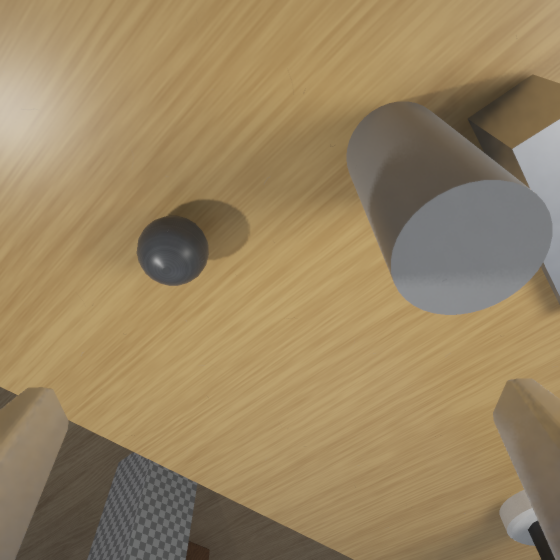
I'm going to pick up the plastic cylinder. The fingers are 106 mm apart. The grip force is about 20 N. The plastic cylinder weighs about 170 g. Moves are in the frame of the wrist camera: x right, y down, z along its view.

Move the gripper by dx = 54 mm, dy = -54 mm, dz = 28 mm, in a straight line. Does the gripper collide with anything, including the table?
No

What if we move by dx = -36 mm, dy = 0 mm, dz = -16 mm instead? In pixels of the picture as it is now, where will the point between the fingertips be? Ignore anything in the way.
(102, 424)

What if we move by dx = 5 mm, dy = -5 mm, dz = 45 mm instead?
(293, 350)

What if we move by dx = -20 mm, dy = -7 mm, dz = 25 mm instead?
(215, 354)

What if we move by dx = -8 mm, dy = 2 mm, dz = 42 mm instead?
(256, 370)

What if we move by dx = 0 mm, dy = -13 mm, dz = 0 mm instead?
(280, 347)

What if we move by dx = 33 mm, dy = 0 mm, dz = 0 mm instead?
(418, 401)

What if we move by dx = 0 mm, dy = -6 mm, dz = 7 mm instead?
(280, 369)

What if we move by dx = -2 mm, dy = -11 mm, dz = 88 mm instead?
(276, 320)
